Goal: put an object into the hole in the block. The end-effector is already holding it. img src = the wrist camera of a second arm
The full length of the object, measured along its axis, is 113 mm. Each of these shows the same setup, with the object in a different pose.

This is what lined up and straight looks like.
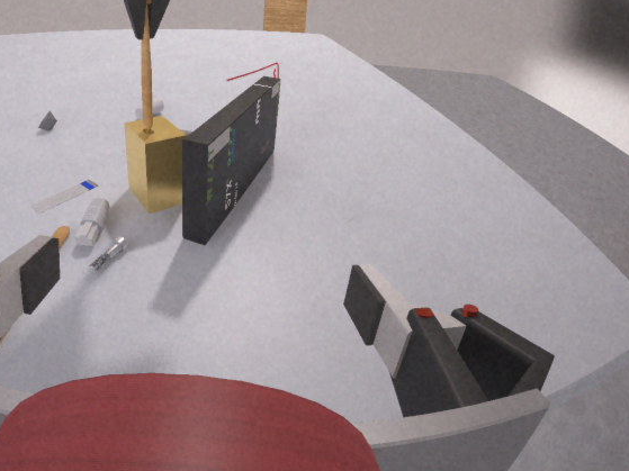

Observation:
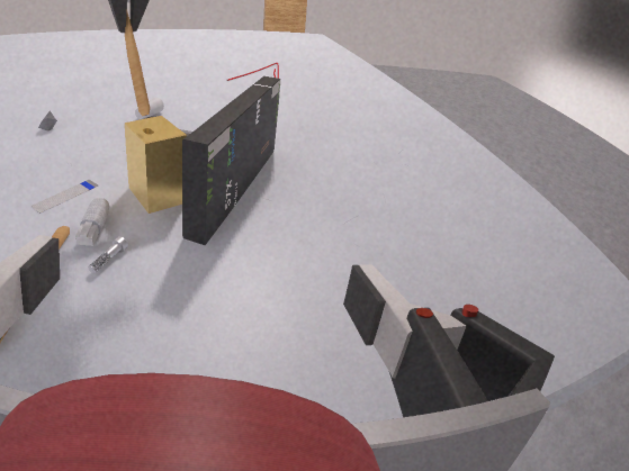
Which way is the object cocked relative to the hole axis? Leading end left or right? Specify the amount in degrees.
10° right

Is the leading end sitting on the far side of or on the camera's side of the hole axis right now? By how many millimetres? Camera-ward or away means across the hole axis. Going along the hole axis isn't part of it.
1.3 mm to the far side

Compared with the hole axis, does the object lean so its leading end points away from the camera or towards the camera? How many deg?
28° towards

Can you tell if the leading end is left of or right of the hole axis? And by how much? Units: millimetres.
1.5 mm left

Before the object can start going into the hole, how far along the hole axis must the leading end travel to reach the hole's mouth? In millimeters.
11.9 mm

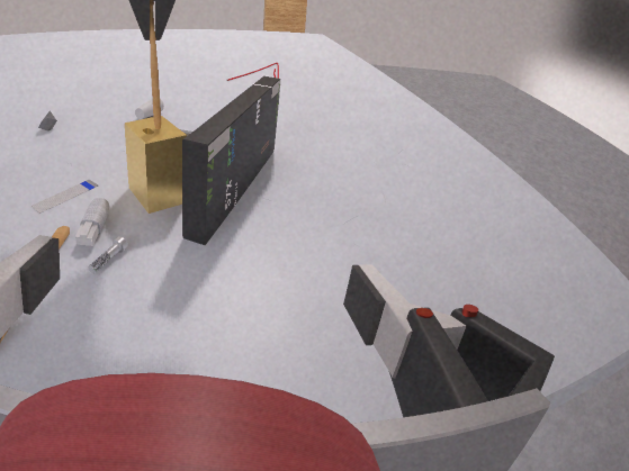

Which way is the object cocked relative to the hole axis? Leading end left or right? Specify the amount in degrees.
2° right

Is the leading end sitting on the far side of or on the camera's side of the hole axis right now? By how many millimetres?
1.6 mm to the far side

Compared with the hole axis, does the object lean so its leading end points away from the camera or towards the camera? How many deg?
12° towards

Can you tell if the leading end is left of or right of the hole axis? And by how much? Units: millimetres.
7.1 mm right

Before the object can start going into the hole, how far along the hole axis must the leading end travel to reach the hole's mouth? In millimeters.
1.2 mm
